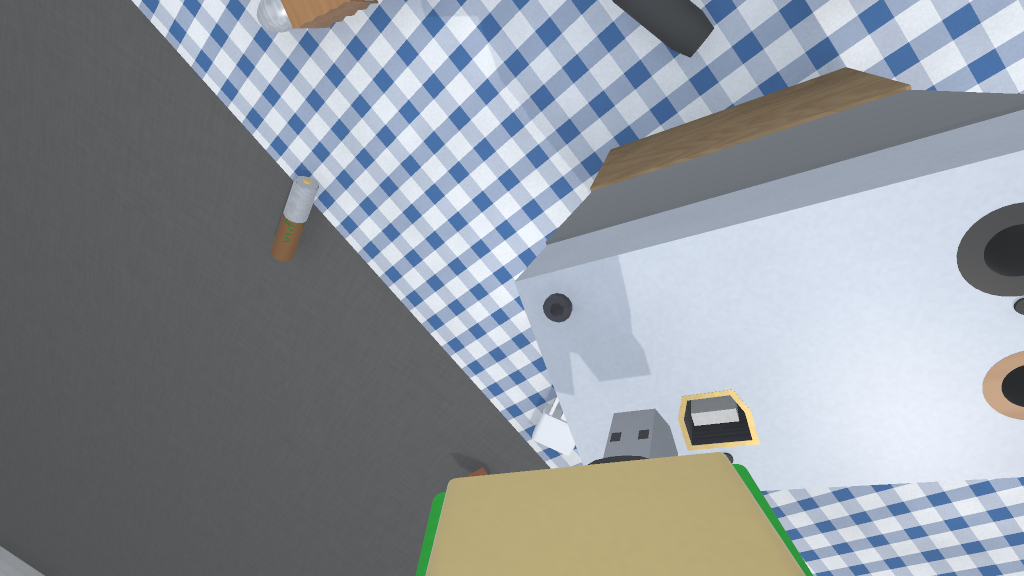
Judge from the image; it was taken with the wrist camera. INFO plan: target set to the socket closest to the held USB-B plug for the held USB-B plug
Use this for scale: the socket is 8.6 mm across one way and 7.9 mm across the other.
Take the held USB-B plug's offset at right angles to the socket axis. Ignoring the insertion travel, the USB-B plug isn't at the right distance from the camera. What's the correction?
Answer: Move it farther from the camera.
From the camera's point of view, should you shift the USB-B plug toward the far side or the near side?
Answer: The far side
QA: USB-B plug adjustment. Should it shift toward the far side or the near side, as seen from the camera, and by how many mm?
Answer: Far side, 3 mm
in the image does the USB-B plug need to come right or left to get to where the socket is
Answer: right
